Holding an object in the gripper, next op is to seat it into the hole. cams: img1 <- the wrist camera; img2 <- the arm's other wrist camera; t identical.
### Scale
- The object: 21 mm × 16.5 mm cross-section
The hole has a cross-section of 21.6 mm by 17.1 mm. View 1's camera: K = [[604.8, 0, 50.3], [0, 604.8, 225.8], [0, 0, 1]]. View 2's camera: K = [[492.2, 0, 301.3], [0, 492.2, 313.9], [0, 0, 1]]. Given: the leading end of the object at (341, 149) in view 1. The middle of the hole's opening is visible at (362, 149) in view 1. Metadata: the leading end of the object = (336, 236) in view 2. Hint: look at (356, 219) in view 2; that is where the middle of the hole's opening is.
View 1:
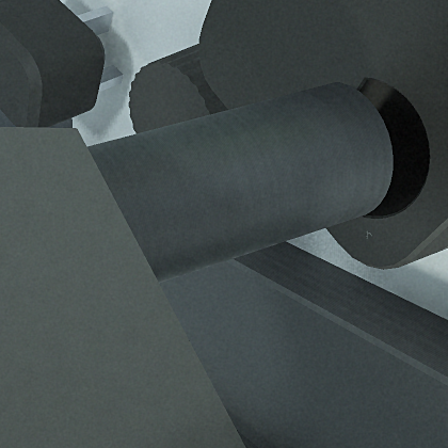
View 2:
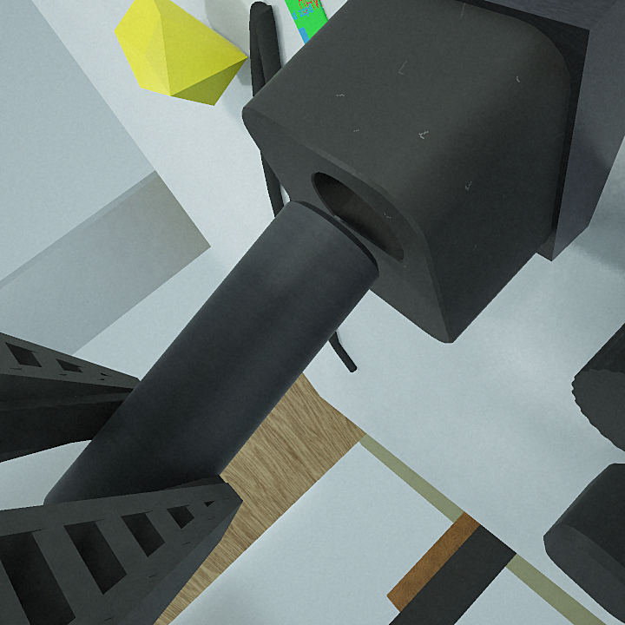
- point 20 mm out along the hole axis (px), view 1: (259, 180)
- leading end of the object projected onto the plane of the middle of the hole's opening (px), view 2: (353, 218)
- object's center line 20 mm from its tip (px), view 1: (228, 182)
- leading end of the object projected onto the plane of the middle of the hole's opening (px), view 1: (363, 142)
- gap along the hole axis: 4.4 mm

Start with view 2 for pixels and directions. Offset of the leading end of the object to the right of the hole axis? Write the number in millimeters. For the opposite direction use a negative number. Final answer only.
-0.5

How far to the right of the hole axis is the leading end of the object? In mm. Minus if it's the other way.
-0.5
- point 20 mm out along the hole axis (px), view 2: (279, 301)

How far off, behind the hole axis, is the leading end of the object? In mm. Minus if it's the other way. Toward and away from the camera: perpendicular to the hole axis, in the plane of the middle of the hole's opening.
1.0

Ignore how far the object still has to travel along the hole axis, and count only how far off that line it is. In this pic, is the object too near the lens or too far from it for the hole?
Too far
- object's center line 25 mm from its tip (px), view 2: (248, 344)

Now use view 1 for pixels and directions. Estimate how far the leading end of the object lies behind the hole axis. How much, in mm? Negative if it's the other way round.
-0.6
